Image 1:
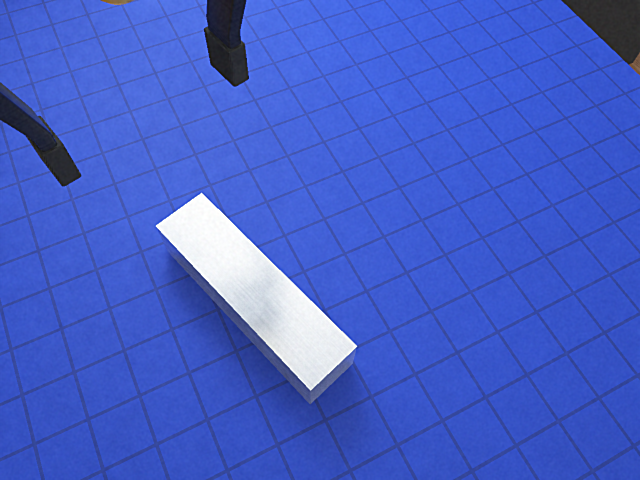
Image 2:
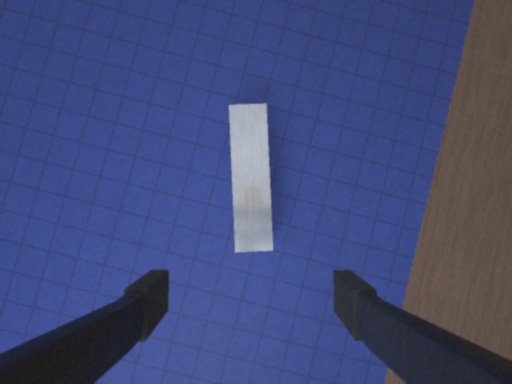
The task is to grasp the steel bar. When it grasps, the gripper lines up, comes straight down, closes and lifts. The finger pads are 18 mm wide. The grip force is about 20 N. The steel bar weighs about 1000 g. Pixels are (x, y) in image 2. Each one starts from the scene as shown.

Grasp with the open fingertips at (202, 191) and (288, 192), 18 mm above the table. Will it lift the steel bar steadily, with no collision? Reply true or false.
true

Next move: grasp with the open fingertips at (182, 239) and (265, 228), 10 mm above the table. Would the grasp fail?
Yes.

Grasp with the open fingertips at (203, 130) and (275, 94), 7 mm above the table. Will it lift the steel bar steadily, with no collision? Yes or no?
No

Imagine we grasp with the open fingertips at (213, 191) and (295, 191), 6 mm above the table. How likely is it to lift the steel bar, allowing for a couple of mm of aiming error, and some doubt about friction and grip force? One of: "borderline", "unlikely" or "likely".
likely

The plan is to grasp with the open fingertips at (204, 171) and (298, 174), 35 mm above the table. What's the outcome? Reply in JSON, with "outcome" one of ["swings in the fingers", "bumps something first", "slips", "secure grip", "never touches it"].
{"outcome": "never touches it"}

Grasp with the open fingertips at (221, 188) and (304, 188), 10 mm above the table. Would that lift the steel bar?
Yes.

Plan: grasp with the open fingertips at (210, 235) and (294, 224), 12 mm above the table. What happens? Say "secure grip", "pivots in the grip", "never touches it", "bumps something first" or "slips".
pivots in the grip

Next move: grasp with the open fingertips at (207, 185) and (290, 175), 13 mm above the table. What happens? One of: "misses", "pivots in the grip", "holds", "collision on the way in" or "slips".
holds

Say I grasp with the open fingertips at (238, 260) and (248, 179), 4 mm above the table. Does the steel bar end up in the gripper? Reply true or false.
false

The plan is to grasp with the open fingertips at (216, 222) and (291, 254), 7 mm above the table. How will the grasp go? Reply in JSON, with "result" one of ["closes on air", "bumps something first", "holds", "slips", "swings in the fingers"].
{"result": "swings in the fingers"}

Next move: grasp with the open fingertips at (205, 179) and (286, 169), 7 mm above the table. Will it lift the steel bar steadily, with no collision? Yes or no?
Yes
